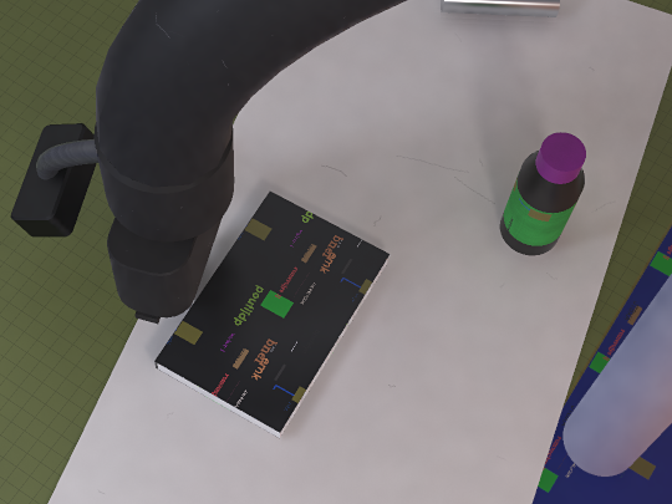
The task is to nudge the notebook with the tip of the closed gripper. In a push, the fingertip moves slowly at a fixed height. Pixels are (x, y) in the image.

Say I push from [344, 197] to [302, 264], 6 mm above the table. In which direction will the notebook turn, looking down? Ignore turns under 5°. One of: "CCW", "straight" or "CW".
straight

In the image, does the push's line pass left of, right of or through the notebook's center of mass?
Through it

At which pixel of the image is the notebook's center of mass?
[274, 310]

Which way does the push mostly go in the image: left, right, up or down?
down
